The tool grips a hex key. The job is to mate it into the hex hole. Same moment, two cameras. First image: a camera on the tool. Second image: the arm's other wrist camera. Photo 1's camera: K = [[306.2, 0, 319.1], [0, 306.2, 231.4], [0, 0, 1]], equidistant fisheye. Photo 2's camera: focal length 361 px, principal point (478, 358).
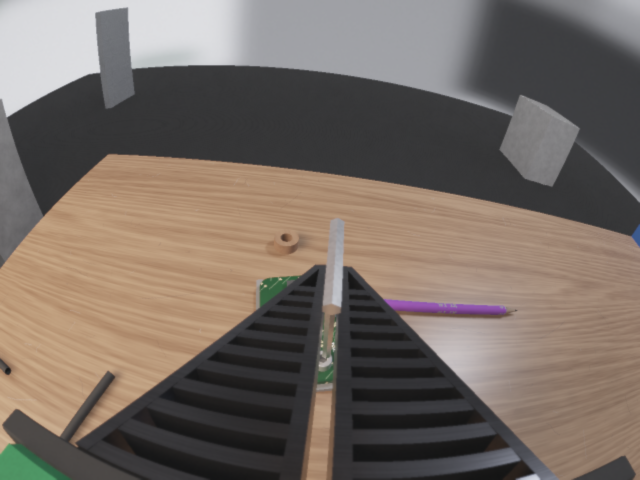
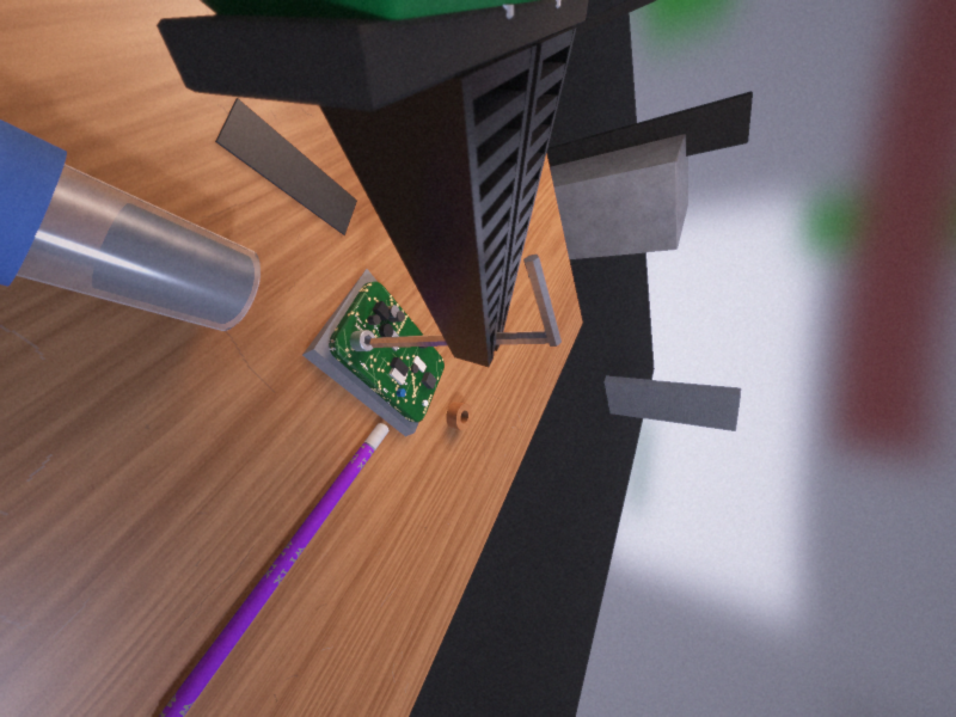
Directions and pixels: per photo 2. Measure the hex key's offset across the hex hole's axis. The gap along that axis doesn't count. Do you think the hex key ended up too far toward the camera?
Yes

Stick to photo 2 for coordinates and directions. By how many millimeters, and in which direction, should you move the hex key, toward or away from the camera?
1 mm away from the camera

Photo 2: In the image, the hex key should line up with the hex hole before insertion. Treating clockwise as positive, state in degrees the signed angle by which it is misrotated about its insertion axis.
+12°

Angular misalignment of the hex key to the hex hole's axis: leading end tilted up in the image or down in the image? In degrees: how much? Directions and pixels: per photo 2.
1° up

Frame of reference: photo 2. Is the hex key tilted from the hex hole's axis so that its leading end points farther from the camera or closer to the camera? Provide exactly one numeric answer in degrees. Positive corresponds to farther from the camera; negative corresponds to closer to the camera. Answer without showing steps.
0

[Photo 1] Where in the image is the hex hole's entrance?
(322, 358)

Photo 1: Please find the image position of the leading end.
(326, 354)

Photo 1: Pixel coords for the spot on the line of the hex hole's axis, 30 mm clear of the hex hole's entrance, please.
(324, 329)

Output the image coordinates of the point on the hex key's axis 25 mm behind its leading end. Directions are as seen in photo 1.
(328, 330)

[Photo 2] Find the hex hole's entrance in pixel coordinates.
(368, 340)

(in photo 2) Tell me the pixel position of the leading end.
(373, 342)

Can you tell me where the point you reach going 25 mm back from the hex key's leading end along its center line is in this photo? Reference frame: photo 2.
(417, 341)

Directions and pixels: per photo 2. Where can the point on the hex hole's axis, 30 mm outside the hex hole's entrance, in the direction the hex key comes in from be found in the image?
(419, 337)

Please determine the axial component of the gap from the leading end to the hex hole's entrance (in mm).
4

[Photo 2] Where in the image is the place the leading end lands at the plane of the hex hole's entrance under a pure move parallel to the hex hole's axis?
(366, 342)

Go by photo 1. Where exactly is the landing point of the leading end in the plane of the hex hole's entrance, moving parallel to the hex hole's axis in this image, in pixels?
(326, 358)

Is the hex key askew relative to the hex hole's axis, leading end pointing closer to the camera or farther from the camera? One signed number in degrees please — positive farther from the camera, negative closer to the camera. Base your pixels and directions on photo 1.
-1
